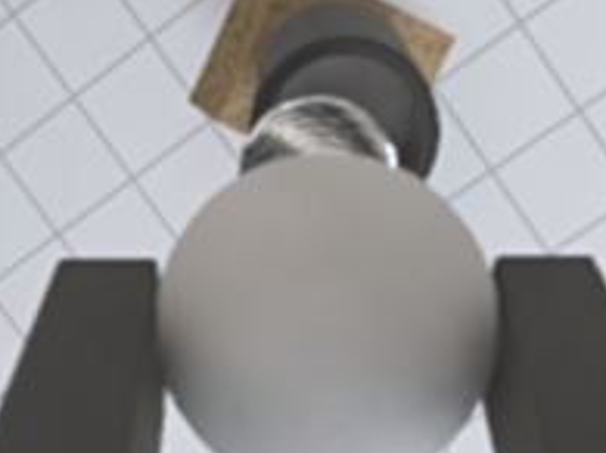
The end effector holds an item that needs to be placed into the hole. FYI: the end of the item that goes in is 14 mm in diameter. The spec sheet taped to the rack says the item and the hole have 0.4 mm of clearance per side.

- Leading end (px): [316, 167]
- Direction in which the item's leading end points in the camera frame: [-0.01, -0.52, 0.86]
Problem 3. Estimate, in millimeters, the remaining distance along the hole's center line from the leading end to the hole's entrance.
Hard to tell when looking along the axis: about 0 to 14 mm. A side view would help.
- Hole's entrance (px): [344, 134]
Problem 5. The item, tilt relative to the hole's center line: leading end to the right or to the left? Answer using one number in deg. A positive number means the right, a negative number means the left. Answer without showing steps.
-1
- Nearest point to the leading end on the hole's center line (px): [347, 153]
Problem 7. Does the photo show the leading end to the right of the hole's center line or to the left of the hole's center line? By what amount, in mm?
2.7 mm left
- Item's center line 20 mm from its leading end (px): [322, 266]
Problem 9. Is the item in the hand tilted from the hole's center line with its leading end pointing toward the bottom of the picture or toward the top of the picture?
Up
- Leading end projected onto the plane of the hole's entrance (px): [315, 147]
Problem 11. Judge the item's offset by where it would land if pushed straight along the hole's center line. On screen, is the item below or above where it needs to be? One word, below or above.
below
